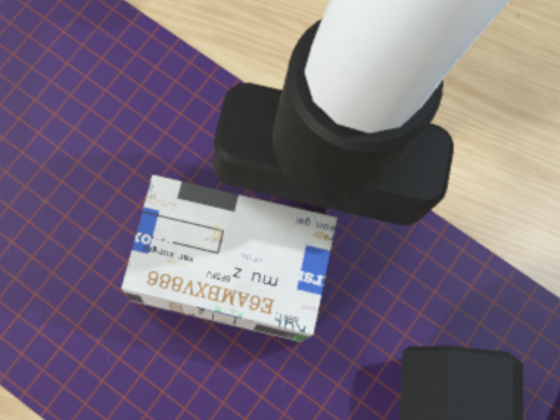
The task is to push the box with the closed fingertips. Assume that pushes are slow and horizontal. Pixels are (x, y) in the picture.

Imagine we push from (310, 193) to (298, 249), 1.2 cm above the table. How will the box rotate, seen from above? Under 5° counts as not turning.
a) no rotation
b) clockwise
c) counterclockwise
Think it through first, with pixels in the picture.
In the picture, it goes mostly down.
The center of mass is at (229, 261).
The push's line passes right of the center of mass.
Pushing down, right of the center of mass, turns it clockwise.
Answer: b
